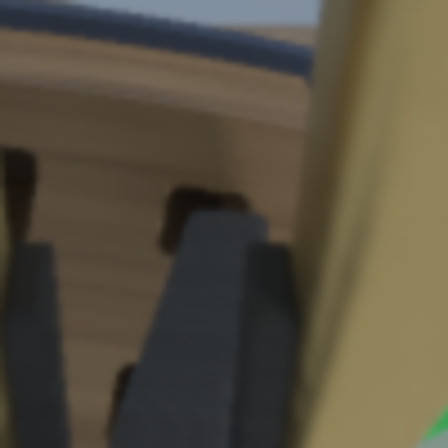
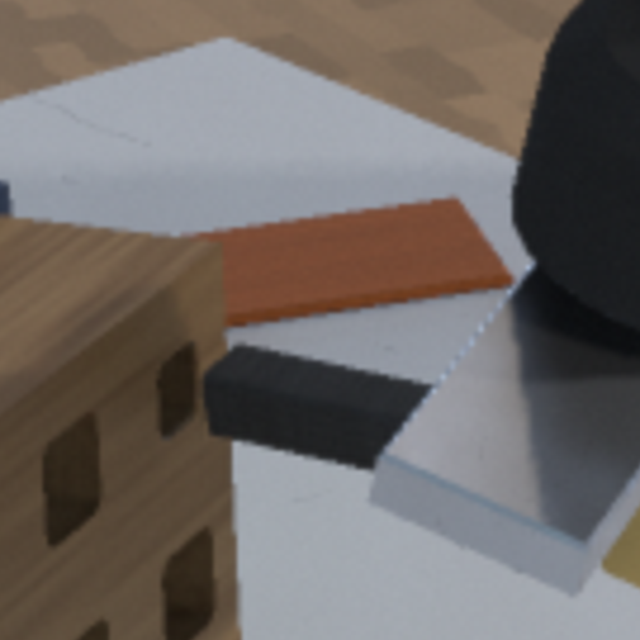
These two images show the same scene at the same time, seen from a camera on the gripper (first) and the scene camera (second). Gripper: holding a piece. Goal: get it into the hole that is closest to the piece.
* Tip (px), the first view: (227, 246)
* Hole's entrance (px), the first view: (203, 226)
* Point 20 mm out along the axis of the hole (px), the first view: (217, 305)
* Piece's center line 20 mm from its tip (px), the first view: (208, 324)
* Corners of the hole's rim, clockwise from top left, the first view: (171, 184), (251, 198), (234, 268), (156, 255)
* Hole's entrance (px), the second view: (178, 391)
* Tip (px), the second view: (226, 389)
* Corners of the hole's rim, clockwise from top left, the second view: (158, 370), (195, 340), (198, 412), (162, 442)
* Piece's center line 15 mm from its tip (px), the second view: (342, 415)
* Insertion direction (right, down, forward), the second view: [-0.95, -0.05, 0.32]
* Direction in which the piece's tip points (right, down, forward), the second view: [-0.88, -0.08, 0.47]
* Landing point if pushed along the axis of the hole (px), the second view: (188, 384)
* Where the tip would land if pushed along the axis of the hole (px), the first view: (224, 231)
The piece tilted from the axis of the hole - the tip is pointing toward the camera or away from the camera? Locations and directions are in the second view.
Away
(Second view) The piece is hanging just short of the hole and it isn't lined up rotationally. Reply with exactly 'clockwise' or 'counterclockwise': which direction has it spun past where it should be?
counterclockwise
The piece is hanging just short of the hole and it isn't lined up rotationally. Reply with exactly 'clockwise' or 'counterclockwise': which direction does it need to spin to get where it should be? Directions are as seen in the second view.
clockwise
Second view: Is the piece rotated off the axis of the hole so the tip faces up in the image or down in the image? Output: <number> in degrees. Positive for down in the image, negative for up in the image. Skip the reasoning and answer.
-4
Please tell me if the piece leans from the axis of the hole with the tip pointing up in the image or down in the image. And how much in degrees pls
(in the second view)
4° up
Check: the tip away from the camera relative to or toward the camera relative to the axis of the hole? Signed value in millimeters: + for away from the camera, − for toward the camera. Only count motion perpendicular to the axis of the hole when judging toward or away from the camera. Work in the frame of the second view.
2
